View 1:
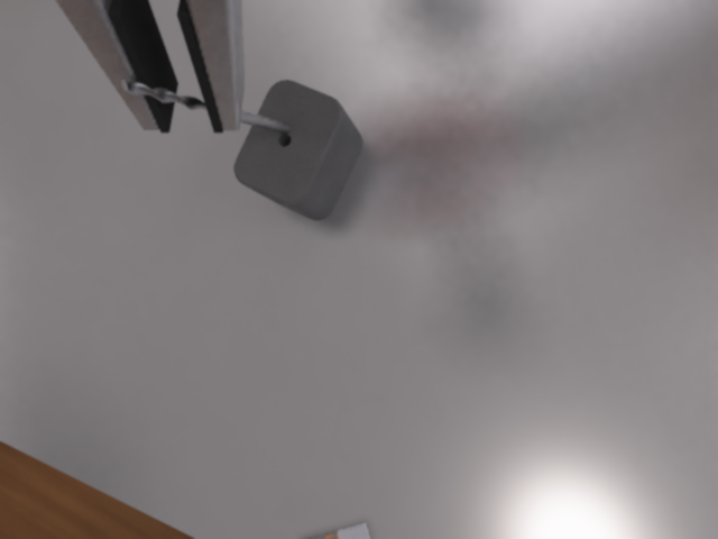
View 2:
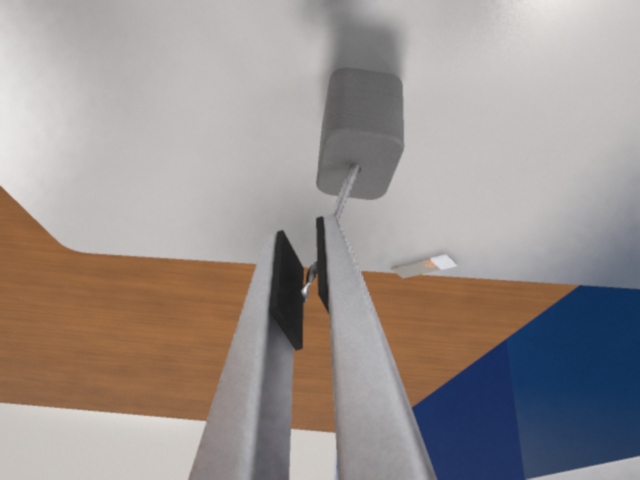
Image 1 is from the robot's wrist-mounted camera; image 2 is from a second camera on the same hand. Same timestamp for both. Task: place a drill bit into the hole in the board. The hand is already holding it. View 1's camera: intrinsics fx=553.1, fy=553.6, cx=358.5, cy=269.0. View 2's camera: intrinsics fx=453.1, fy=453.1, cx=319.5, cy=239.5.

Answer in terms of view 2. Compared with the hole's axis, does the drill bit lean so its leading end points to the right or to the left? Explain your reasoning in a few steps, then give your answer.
Leading end at (356, 164)
30 mm back along its center line: (324, 242)
If it were straight, that would be at (352, 239)
The difference has a component of 28.3 px to the left
At about 3.11 px/mm, that's 28.3 / 3.11 = 9.1 mm
Its rear end leans asin(9.1 / 30) = 18° that way, so its leading end points to the right
=> Right
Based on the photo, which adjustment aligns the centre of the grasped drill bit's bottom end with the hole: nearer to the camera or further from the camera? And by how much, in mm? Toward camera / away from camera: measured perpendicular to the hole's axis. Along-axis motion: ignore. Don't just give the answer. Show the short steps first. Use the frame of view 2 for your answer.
View 2: leading end at (356, 164), hole at (355, 169)
View 1: leading end at (287, 128), hole at (284, 140)
Let g be the gap along the axis, d the offset away from view 2's camera, and s the offset to the right in view 2
s ≈ 0.1 mm
In view 2 it looks -1.7 mm out along the axis: 0.78 g + 0.63 d = -1.7
In view 1 it looks -3.2 mm across the axis (down is positive): 0.9 d - 0.43 s = -3.2
Solving: g = 0.7 mm, d = -3.5 mm
=> 3.5 mm further
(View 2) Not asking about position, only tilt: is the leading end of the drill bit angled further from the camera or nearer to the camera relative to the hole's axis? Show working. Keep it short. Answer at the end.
If it were straight, the drill bit would be seen about 51° from end-on
It's seen about 65° from end-on
Its rear end leans 65 - 51 = 14° further from the camera, so its leading end points nearer to the camera
=> Nearer
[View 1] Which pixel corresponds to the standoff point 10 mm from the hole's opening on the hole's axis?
(272, 129)
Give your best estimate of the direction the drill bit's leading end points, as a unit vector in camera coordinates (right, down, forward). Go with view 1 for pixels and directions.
[0.55, -0.04, 0.84]
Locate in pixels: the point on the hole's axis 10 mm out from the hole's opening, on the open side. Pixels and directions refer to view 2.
(354, 192)
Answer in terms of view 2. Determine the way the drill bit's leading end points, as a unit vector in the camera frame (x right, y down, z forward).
[0.36, -0.90, 0.26]
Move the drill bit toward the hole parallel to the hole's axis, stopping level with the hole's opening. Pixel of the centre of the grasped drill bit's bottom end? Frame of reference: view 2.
(356, 163)
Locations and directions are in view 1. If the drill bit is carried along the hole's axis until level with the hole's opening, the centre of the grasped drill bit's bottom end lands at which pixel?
(288, 129)
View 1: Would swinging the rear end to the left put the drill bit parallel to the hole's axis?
No
